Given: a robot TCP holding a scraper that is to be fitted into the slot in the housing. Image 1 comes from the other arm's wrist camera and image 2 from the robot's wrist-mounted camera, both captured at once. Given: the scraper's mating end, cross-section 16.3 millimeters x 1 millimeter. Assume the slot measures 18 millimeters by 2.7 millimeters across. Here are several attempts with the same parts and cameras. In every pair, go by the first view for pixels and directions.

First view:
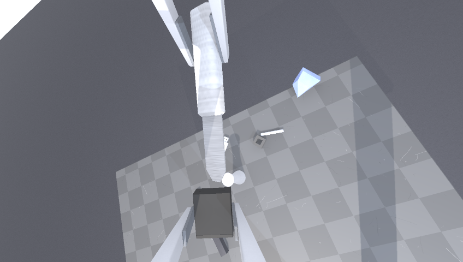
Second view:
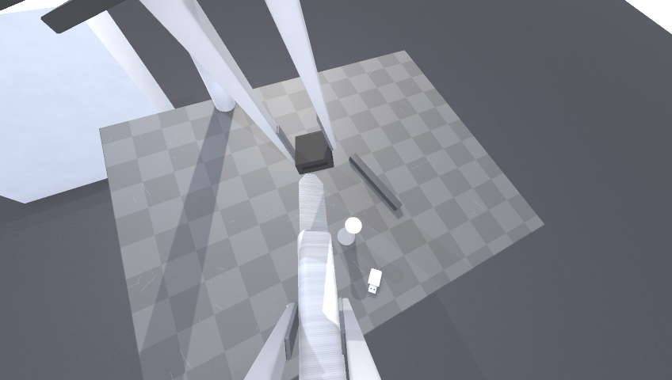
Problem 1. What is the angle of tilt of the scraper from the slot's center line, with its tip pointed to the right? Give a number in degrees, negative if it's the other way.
0.0
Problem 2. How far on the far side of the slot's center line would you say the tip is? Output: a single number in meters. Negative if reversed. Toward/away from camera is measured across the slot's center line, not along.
-0.0007
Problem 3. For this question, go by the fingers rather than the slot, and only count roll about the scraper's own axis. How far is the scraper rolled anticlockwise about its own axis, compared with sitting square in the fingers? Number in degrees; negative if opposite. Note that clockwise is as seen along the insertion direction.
-17.9
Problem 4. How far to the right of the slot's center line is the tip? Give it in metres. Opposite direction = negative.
0.0035
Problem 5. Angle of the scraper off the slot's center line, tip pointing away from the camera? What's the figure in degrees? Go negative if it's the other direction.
0.0
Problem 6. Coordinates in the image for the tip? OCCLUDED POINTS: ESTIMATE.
(216, 181)
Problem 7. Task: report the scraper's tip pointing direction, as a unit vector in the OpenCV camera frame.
[0.07, 1.00, 0.05]

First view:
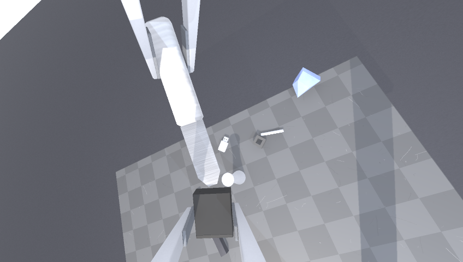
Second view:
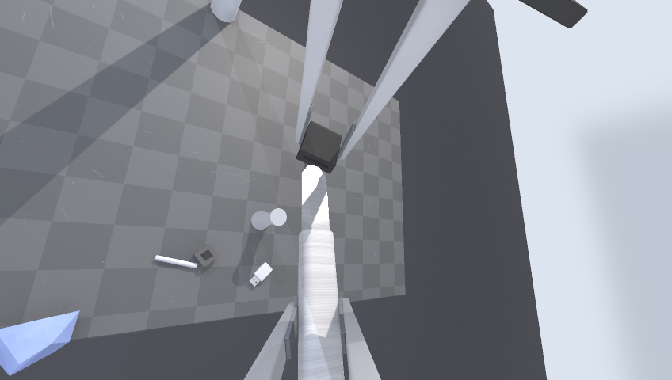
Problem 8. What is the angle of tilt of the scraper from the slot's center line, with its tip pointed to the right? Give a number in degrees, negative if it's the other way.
14.4
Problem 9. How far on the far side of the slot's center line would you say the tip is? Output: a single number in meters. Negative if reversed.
-0.0001
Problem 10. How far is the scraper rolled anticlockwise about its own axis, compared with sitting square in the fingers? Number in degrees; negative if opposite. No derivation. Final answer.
-25.0
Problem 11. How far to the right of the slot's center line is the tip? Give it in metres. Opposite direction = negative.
0.0007
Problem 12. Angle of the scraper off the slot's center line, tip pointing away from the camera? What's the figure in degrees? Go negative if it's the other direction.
-2.5
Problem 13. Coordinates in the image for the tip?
(212, 185)
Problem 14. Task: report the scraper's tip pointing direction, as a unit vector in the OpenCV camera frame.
[0.32, 0.95, 0.04]

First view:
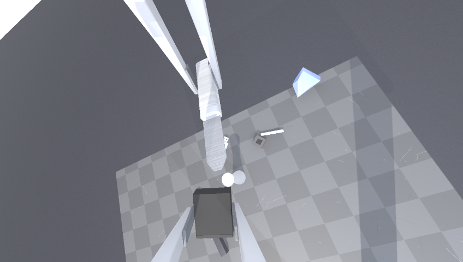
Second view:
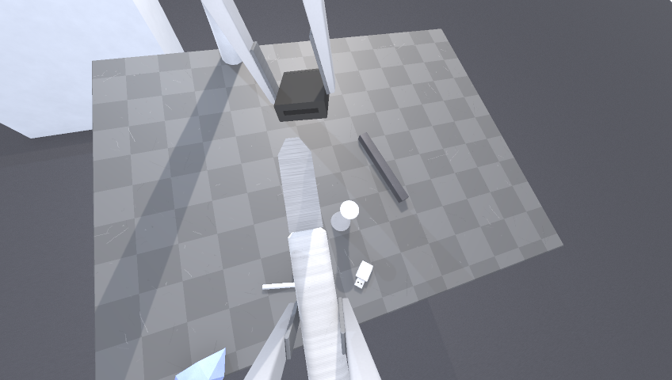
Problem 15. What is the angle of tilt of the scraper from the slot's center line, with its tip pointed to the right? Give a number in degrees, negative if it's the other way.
2.3
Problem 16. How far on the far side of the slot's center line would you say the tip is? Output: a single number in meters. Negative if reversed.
0.0048
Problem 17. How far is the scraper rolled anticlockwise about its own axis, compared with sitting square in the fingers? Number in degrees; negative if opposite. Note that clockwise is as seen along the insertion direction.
-8.9
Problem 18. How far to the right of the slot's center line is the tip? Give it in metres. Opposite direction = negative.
0.0051
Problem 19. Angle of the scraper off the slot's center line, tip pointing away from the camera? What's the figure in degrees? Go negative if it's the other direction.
-32.2
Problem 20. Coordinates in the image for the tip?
(218, 170)
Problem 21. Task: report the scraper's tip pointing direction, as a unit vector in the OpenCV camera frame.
[0.16, 0.86, -0.48]
